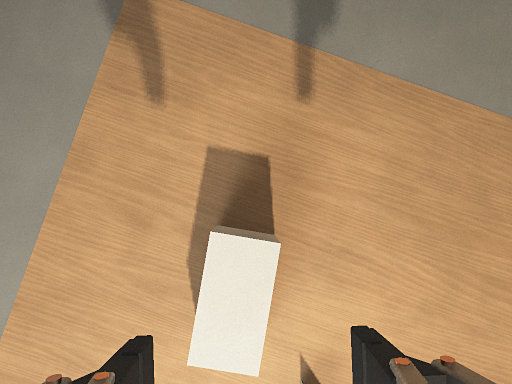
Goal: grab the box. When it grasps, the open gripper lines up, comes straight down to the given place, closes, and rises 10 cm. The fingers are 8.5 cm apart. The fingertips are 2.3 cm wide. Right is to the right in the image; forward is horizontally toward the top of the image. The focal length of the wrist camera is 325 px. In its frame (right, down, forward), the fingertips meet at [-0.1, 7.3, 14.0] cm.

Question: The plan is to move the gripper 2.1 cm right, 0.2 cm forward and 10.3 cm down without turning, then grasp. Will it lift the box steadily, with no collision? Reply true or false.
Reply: false

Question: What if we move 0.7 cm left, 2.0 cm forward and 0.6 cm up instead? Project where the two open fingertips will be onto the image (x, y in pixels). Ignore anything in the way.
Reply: [133, 324] and [338, 315]
